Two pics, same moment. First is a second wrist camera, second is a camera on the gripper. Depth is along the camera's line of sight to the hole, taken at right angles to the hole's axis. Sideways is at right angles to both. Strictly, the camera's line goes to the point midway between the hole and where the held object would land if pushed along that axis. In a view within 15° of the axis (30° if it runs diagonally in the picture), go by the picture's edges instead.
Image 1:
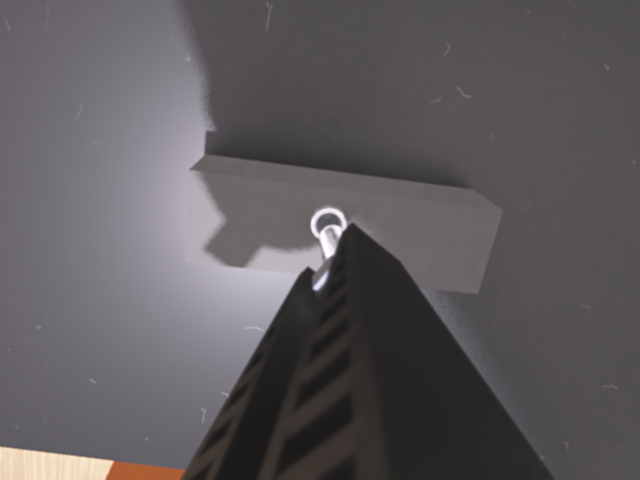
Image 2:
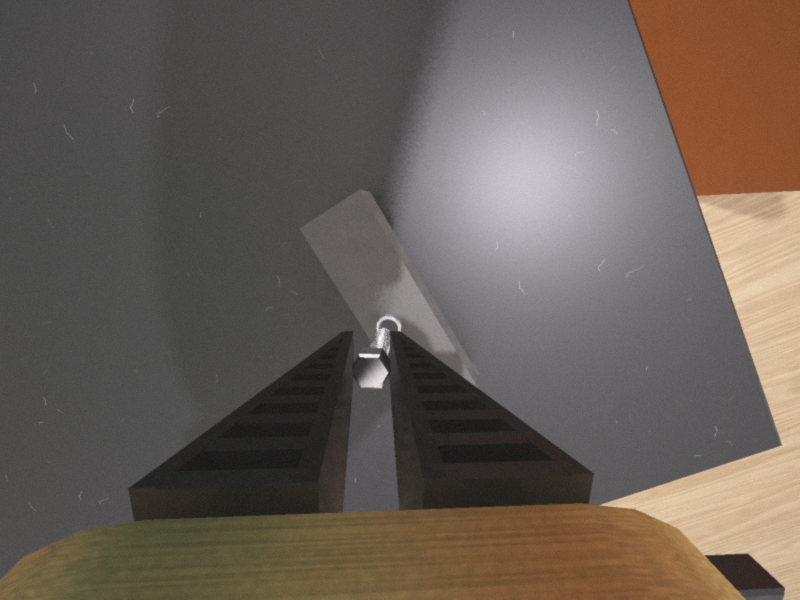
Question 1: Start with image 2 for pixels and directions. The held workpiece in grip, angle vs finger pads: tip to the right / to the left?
right

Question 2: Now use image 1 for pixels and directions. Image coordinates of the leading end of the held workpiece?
[332, 236]

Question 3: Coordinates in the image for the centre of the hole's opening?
[328, 225]

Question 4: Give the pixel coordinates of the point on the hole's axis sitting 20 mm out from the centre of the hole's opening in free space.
[333, 248]

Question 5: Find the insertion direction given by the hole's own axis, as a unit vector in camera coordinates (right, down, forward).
[-0.05, -0.36, 0.93]

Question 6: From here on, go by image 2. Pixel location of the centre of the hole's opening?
[388, 328]

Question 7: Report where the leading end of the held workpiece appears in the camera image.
[384, 336]

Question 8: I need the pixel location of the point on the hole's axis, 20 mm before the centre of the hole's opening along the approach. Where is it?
[382, 343]

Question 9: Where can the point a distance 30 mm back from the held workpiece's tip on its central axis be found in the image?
[373, 364]

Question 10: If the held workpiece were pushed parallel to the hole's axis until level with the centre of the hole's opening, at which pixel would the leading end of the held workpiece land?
[387, 328]

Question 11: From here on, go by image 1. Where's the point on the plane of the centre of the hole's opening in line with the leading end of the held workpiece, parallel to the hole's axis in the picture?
[329, 224]
